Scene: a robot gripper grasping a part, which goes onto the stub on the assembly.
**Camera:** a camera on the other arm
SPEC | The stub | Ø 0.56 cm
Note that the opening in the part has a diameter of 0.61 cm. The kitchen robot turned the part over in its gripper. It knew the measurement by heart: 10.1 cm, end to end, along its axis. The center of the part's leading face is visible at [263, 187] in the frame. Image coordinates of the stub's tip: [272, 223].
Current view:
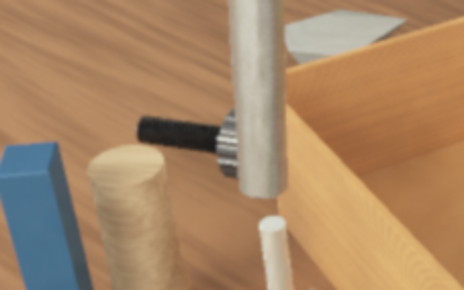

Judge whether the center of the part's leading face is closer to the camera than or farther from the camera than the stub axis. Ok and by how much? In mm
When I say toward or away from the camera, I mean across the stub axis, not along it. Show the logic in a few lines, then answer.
Leading end at [263, 187], stub at [272, 223]
Gap along the axis ≈ 8.0 mm
Pushed straight on, it lands at [267, 217]
Its miss has a component of 7.4 px farther from the camera
Scale that way ≈ 2.65 px/mm
Offset = 7.4 / 2.65 = 2.8 mm
Final answer: farther, 2.8 mm
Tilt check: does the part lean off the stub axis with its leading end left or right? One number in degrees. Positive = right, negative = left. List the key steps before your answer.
Leading end at [263, 187]
30 mm back along its center line: [258, 58]
If it were straight, that would be at [248, 67]
The difference has a component of 11.6 px right
At about 4.9 px/mm, that's 11.6 / 4.9 = 2.4 mm
Its top leans asin(2.4 / 30) = 5° that way, so its leading end points left
Final answer: -5
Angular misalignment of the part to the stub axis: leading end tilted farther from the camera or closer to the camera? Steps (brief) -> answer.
Leading end at [263, 187]
30 mm back along its center line: [258, 58]
If it were straight, that would be at [248, 67]
The difference has a component of 8.7 px farther from the camera
At about 2.3 px/mm, that's 8.7 / 2.3 = 3.8 mm
Its top leans asin(3.8 / 30) = 7° that way, so its leading end points closer to the camera
Final answer: closer
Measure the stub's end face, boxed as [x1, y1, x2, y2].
[259, 216, 285, 231]
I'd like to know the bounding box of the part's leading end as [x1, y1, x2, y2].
[239, 176, 288, 198]
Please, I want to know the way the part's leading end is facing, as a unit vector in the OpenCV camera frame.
[-0.02, 0.91, 0.42]
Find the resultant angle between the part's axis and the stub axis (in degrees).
9°
